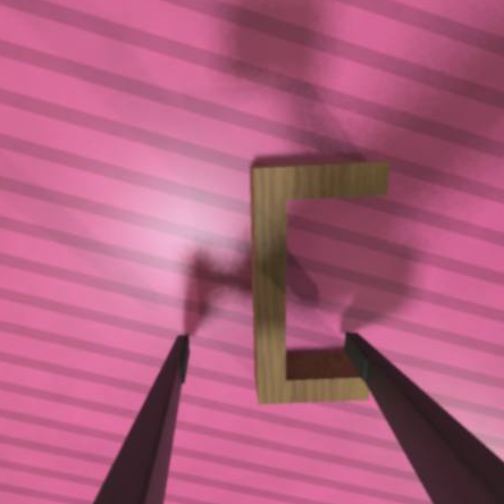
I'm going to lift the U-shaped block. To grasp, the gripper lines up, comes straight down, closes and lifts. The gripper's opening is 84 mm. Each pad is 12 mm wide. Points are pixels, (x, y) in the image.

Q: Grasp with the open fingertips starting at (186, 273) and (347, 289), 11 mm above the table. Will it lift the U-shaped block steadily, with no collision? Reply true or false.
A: true
